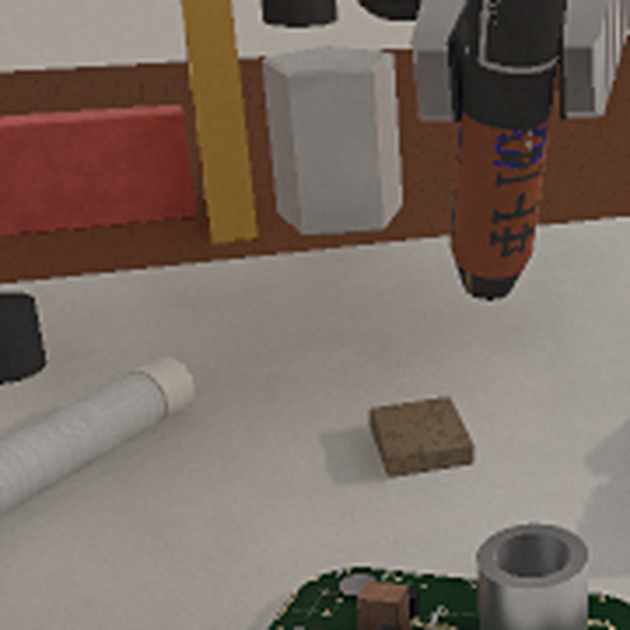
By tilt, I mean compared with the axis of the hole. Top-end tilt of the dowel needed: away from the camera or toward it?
The top end needs tilting 16° away from the camera.
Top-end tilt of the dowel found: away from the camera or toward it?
The top end is tilted 16° toward the camera.
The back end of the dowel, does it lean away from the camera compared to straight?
No
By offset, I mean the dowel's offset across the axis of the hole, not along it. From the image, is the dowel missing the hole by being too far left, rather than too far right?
Yes
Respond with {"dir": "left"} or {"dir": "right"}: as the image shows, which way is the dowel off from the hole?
{"dir": "left"}
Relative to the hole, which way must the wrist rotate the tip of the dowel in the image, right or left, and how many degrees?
Right, 6 degrees
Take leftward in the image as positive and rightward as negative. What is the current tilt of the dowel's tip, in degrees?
6°
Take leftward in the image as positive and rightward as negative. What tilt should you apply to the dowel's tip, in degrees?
-6°
